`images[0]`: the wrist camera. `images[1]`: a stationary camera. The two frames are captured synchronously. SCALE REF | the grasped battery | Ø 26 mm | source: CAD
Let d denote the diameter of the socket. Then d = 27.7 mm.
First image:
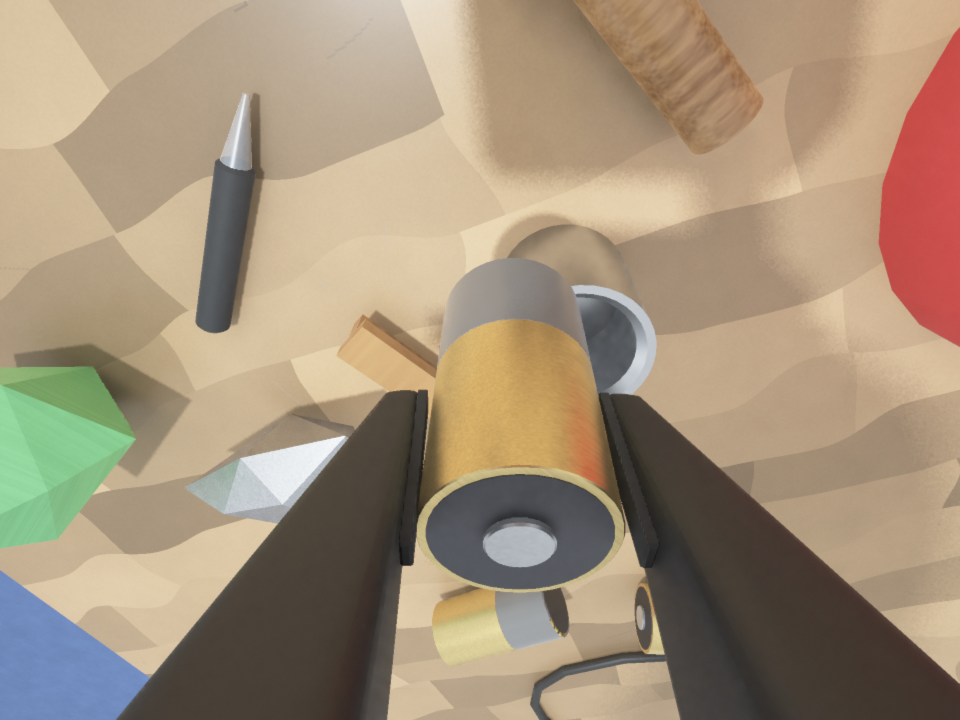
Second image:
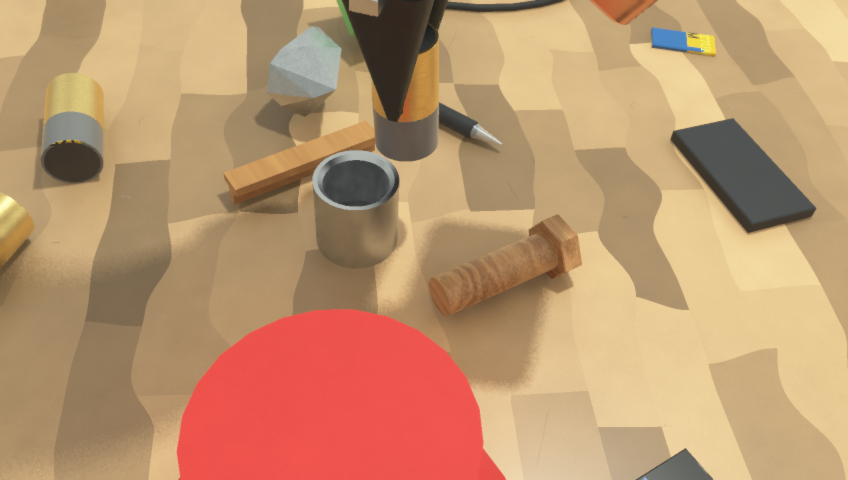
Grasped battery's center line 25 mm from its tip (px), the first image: (514, 403)
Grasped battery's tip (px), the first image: (511, 317)

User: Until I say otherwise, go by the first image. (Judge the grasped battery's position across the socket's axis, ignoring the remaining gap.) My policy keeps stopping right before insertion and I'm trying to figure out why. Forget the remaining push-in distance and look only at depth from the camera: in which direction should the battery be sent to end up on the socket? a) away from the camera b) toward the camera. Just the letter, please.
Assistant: a

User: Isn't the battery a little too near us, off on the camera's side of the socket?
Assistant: Yes
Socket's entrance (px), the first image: (576, 355)
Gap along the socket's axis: 12 mm

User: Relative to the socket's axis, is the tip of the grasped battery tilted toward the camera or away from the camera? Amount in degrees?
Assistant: 3.4 degrees toward

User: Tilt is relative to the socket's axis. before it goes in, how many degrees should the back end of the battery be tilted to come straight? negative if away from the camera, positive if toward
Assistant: +3.4°
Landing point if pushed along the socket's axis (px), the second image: (405, 163)
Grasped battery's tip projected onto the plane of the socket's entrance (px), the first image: (510, 288)
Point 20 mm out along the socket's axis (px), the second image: (355, 142)
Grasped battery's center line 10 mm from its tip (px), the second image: (406, 122)
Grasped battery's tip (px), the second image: (406, 141)
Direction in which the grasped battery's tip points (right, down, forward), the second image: [0.01, 0.68, 0.73]
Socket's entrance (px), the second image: (356, 179)
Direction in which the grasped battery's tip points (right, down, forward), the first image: [0.03, -0.61, 0.79]

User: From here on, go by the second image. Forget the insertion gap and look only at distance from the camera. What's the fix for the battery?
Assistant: Move it toward the camera.

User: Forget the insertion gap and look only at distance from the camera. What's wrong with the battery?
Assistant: Too far from the camera.
